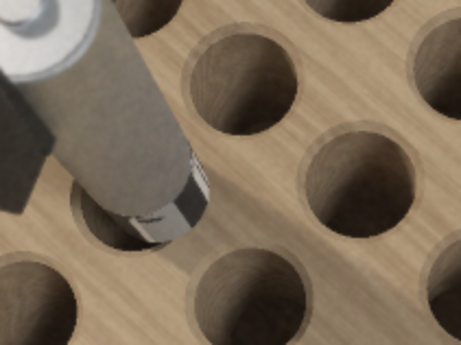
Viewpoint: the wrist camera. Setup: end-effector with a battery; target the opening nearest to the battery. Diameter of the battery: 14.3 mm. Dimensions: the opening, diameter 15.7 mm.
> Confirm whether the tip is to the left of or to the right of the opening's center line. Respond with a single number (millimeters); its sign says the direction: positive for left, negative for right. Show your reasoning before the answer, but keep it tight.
Tip at (159, 194), opening at (132, 195)
Gap along the axis ≈ 0.2 mm
Pushed straight in, it lands at (159, 194)
Its miss has a component of 27.3 px right
Scale that way ≈ 6.98 px/mm
Offset = 27.3 / 6.98 = 3.9 mm
Answer: -3.9

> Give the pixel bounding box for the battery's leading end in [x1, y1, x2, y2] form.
[110, 145, 209, 242]

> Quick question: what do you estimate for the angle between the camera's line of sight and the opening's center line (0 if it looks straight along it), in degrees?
24°

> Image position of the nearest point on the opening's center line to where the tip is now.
(132, 195)

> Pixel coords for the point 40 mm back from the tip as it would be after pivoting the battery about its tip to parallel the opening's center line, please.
(60, 59)

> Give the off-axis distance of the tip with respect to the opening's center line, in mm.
3.9 mm
